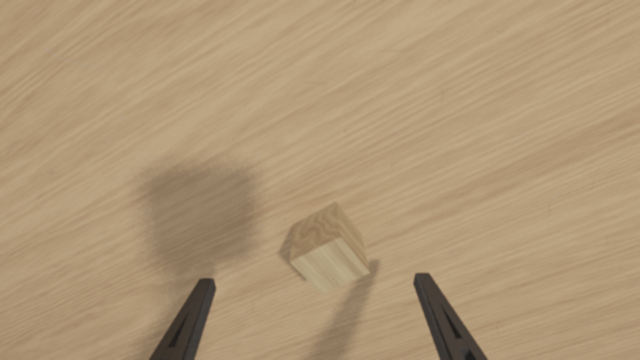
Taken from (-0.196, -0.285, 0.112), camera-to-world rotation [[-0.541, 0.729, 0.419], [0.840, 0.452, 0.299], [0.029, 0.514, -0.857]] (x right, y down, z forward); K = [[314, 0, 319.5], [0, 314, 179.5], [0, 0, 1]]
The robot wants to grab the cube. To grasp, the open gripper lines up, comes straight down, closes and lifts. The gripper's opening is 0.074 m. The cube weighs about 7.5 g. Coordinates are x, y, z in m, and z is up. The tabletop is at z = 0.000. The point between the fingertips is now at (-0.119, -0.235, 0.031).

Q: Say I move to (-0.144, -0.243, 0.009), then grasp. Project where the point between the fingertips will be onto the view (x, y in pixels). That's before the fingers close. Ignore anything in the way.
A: (331, 191)

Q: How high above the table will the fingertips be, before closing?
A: 0.009 m

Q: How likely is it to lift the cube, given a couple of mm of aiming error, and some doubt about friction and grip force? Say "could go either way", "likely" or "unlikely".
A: unlikely

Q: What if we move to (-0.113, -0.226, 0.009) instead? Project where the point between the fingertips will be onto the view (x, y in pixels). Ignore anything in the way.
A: (323, 256)
